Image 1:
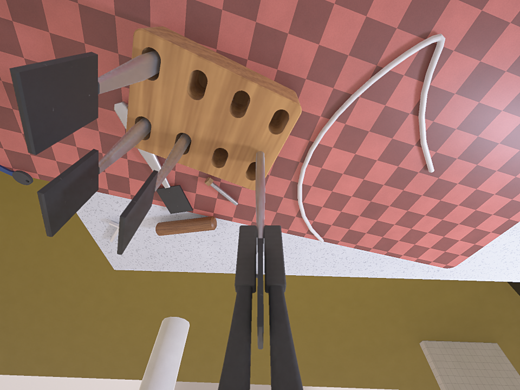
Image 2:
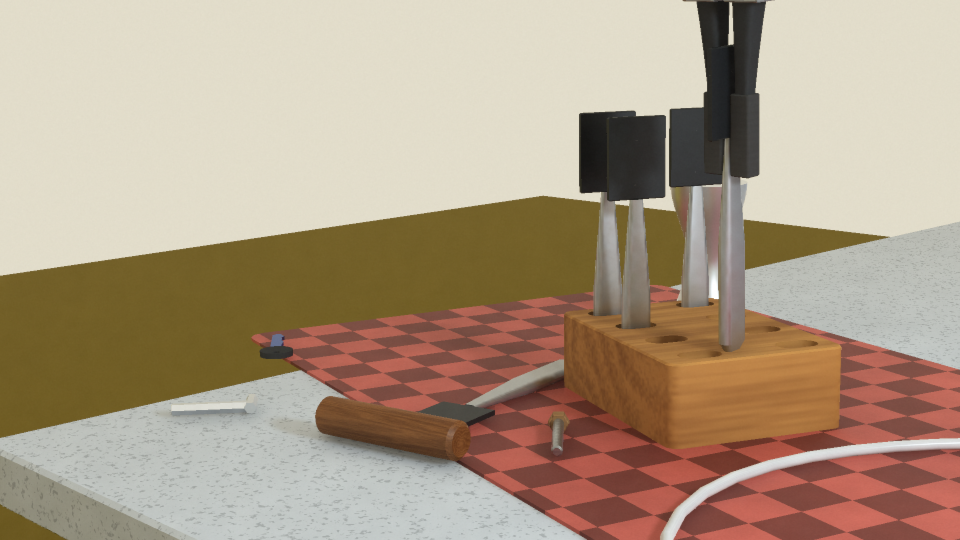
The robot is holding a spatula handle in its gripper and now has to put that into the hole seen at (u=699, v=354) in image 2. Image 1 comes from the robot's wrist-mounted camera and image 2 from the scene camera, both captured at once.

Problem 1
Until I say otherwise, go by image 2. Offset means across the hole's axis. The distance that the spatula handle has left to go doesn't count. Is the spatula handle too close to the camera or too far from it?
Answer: Too far

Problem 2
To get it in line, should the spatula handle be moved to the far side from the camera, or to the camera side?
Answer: To the camera side, 9.3 mm.

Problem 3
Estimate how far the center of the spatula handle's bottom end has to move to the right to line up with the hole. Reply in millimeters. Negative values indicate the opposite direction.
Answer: -14.2

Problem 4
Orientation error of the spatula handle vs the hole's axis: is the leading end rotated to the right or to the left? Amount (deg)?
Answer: right, 1°

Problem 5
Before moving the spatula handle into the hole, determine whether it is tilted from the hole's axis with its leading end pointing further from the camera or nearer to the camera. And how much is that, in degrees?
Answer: further, 4°

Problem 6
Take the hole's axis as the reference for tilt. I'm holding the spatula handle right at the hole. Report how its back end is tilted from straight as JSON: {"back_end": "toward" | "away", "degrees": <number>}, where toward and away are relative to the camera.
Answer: {"back_end": "toward", "degrees": 4}

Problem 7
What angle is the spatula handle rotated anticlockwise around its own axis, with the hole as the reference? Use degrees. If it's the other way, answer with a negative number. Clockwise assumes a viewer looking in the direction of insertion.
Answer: 24

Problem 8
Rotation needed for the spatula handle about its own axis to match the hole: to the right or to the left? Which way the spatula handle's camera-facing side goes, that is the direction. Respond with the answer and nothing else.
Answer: left
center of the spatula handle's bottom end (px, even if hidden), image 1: [260, 156]
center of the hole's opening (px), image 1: [253, 171]
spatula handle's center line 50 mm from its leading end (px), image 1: [260, 195]
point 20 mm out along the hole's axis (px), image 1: [252, 184]
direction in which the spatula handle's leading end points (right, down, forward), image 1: [0.00, -0.67, 0.75]
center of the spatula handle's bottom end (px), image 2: [731, 349]
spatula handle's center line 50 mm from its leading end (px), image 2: [731, 242]
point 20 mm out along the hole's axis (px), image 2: [700, 311]
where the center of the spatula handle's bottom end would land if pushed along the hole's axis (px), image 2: [731, 350]
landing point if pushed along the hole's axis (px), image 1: [260, 155]
